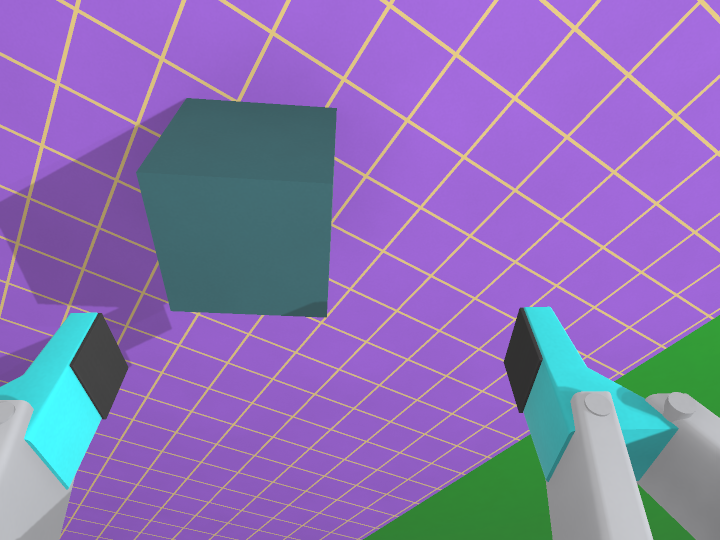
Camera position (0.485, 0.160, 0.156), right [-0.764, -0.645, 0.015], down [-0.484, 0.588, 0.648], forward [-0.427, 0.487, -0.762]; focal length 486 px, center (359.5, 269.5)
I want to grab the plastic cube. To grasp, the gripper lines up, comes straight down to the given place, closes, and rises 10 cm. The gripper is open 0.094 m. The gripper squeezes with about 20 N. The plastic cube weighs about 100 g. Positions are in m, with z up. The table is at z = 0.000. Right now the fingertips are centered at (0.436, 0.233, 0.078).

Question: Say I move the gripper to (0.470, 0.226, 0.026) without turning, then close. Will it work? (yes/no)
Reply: yes

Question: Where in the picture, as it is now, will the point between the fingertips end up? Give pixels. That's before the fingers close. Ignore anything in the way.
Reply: (242, 135)
